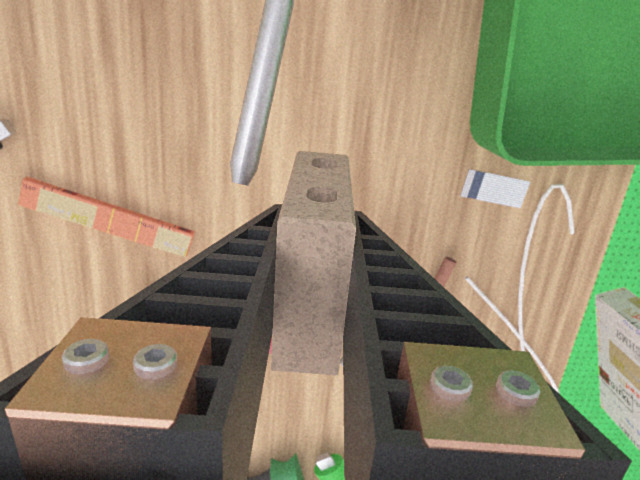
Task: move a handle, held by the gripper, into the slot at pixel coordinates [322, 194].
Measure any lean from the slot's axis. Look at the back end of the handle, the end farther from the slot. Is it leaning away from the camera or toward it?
Away

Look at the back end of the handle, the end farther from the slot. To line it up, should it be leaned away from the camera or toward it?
Toward it

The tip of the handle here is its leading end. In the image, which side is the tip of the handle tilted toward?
Left

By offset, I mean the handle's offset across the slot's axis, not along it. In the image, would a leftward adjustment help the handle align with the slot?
No
